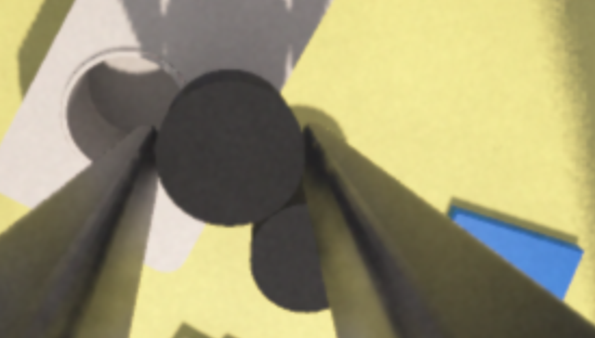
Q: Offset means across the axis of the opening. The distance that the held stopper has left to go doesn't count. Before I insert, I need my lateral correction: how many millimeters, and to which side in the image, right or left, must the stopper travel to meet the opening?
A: 21 mm, left
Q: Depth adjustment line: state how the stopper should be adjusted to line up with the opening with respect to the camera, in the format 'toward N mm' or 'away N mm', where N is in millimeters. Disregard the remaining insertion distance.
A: away 5 mm
